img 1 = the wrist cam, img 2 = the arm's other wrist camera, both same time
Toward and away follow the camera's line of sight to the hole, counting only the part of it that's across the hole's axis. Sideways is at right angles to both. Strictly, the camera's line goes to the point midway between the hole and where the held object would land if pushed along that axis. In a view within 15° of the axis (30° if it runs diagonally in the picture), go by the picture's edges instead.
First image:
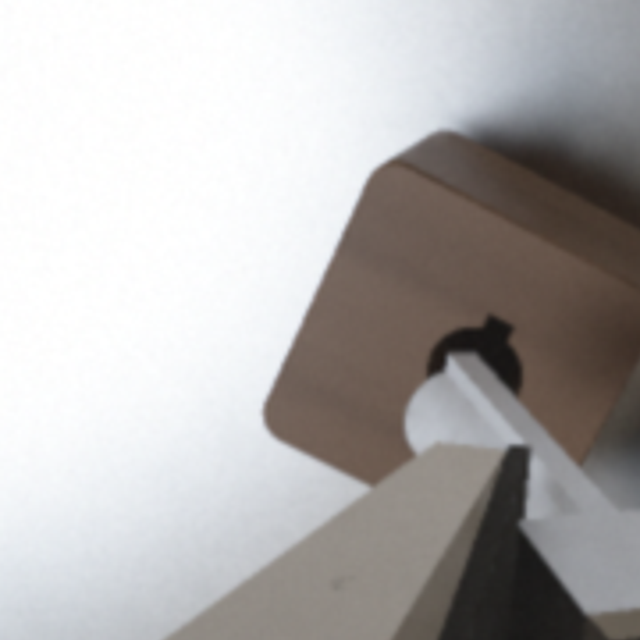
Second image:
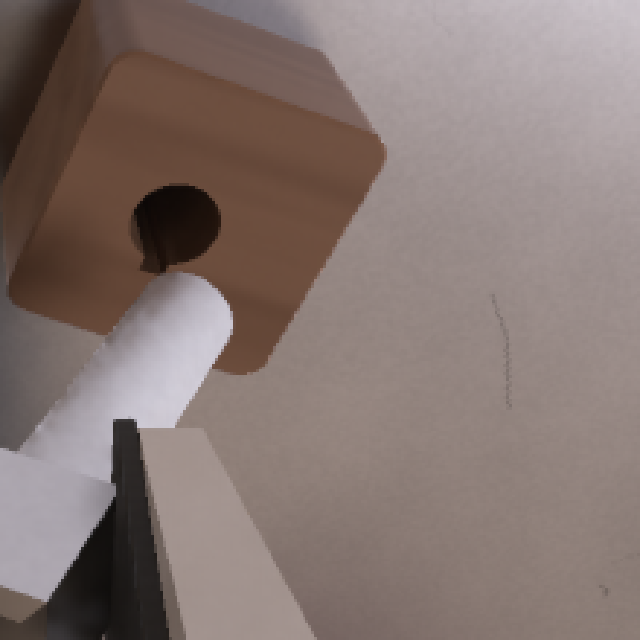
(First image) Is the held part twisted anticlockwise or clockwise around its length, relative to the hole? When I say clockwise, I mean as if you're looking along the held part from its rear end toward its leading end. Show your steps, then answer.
Across its leading end, its midline runs from (405, 420) to (505, 415)
Matched to the hole, that would run from (410, 402) to (500, 432)
So it's rolled about 21° anticlockwise
Answer: Anticlockwise
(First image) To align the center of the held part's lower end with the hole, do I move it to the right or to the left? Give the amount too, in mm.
0.6 mm left
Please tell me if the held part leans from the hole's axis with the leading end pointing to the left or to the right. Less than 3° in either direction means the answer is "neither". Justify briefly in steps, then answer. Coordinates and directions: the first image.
Leading end at (456, 418)
30 mm back along its center line: (616, 622)
If it were straight, that would be at (340, 608)
The difference has a component of 244.8 px to the right
At about 18.64 px/mm, that's 244.8 / 18.64 = 13.1 mm
Its rear end leans asin(13.1 / 30) = 26° that way, so its leading end points to the left
Answer: Left
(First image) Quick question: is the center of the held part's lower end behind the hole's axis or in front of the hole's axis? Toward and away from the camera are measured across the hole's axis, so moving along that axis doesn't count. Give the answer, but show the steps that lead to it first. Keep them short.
The first image: leading end at (456, 418), hole at (475, 373)
The second image: leading end at (185, 315), hole at (175, 225)
Let g be the gap along the axis, d the offset away from the first image's camera, and s the offset to the right in the first image
s ≈ 0.6 mm
In the first image it looks 3.5 mm out along the axis: 0.35 g + 0.93 d - 0.01 s = 3.5
In the second image it looks 7.0 mm out along the axis: 0.52 g - 0.62 d - 0.59 s = 7.0
Solving: g = 12.9 mm, d = -1.1 mm
Answer: In front
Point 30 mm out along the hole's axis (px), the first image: (382, 521)
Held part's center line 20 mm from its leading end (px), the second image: (83, 461)
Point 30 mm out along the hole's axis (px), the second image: (241, 449)
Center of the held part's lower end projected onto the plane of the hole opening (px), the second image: (162, 233)
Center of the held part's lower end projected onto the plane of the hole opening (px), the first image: (487, 366)
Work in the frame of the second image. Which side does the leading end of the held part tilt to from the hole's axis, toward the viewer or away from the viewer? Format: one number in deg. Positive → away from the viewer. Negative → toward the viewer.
10
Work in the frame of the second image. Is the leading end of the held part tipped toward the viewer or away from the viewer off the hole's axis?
Away
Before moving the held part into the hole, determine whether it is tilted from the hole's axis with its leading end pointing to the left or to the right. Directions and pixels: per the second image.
Right
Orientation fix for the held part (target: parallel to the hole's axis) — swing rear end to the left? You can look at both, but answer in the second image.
No
